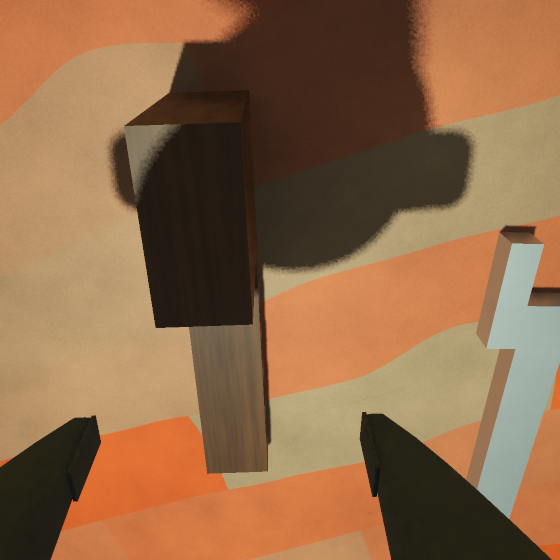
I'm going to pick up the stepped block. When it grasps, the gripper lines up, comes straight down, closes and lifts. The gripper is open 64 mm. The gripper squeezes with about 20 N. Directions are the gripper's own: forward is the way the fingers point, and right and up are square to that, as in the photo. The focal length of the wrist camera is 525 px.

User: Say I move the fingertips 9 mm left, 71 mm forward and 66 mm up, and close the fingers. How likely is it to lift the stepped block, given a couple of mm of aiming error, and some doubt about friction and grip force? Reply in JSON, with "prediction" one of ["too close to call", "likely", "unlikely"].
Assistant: {"prediction": "likely"}

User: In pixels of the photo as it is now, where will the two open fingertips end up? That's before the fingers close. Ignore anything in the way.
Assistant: (105, 103) and (311, 102)

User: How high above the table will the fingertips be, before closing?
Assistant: 28 mm

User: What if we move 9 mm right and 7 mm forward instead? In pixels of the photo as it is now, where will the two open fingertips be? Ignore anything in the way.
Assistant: (143, 408) and (392, 404)

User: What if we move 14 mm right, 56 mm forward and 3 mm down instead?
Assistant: (189, 321) and (376, 319)

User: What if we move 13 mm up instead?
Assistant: (90, 386) and (364, 382)

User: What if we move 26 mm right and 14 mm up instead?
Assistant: (202, 381) and (474, 378)
